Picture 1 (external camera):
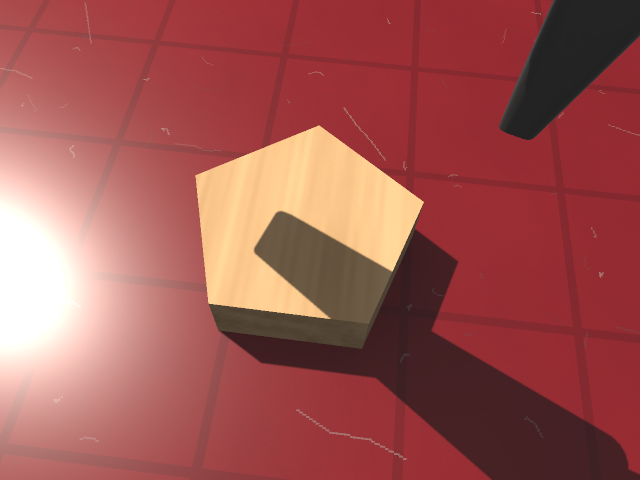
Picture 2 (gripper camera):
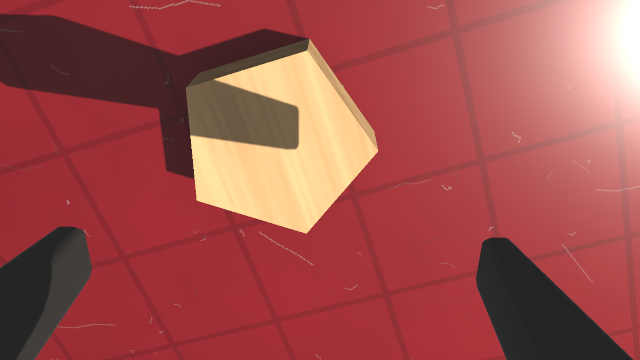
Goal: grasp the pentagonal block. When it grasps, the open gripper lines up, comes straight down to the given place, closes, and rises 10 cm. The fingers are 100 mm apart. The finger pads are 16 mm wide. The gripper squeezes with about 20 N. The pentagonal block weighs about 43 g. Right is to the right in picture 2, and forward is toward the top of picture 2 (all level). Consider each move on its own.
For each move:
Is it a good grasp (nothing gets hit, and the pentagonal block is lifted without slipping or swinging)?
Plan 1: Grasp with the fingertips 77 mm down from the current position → Yes.
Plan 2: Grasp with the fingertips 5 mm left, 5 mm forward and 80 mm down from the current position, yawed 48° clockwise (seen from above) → Yes.
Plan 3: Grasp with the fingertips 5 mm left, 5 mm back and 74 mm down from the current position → Yes.
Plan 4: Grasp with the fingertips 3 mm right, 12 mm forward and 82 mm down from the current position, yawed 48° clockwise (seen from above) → Yes.
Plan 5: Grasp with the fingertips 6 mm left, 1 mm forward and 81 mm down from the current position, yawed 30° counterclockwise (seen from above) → Yes.
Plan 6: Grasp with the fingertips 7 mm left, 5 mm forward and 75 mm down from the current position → Yes.
